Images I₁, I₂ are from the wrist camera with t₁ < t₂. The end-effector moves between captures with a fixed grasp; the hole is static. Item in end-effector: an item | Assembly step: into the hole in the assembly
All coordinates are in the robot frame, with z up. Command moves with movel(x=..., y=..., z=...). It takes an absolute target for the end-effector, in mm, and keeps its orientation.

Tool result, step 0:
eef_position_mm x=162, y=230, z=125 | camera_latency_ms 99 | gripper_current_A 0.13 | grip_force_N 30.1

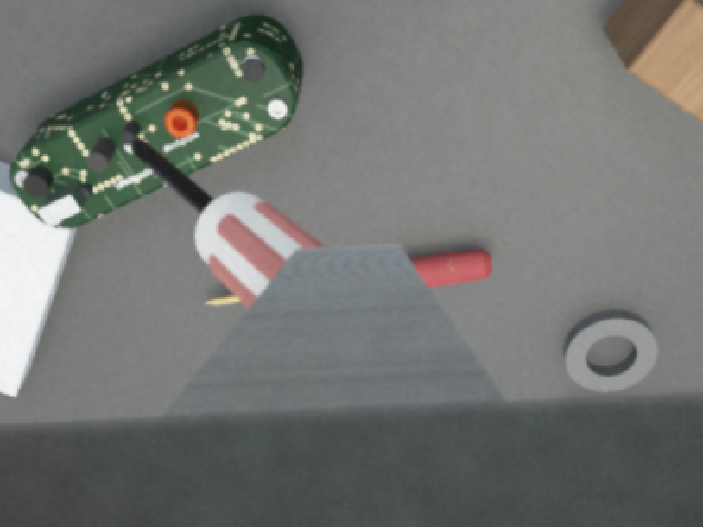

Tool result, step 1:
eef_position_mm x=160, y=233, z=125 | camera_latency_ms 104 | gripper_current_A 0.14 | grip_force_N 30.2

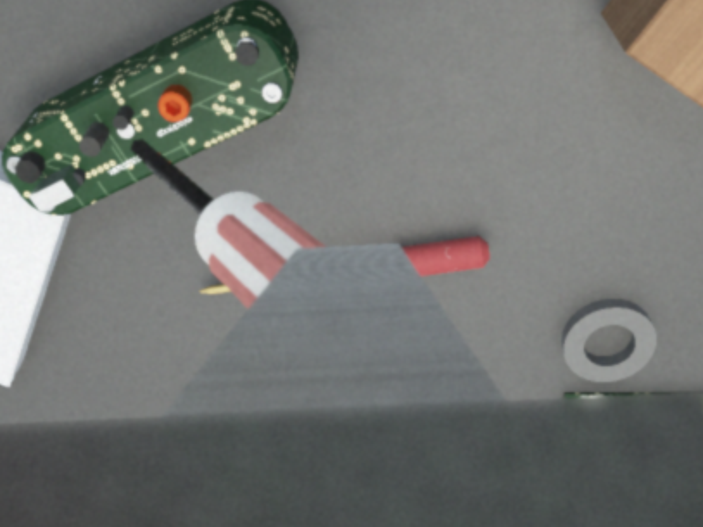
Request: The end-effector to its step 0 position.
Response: movel(x=162, y=230, z=125)

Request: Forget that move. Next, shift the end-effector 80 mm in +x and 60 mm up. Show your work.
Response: Now at x=160, y=233, z=125
Move by x=80, y=0, z=60
x: 160 + 80 = 240
y: 233 + 0 = 233
z: 125 + 60 = 185
Answer: movel(x=240, y=233, z=185)
